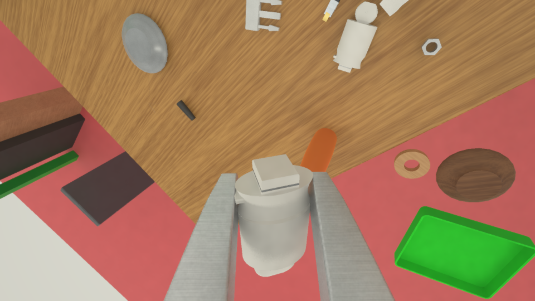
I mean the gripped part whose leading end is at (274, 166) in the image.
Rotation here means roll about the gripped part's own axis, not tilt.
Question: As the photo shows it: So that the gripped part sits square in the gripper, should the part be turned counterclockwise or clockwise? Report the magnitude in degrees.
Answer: clockwise, 16 deg
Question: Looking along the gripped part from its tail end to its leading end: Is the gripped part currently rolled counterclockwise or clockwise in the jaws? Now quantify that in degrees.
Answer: clockwise, 16 deg
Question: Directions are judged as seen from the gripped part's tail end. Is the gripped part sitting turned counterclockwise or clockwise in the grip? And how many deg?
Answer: clockwise, 16 deg
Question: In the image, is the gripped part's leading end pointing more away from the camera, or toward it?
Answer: toward
